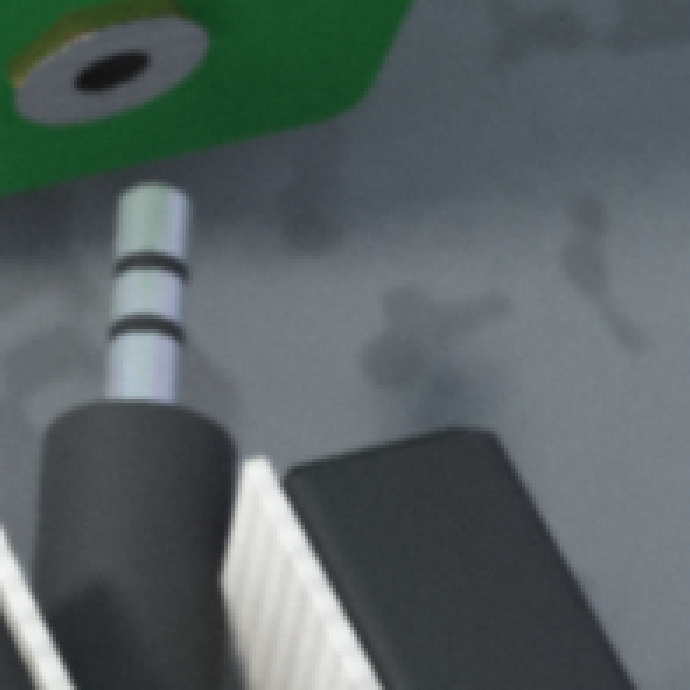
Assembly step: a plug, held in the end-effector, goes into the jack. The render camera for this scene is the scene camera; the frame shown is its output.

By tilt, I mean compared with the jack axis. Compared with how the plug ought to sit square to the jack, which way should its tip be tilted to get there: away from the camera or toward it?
Toward it

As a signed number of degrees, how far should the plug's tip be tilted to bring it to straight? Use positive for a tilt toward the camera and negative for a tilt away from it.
+13.6°

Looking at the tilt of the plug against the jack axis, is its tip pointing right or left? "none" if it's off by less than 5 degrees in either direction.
Right
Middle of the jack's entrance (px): (111, 71)
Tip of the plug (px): (156, 197)
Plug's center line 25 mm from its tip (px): (125, 660)
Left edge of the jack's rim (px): (73, 85)
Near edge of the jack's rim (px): (105, 55)
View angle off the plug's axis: 56.6 degrees

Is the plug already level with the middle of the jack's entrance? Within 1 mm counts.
No
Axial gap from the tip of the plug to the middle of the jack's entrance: 7 mm
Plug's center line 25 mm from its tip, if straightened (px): (338, 671)
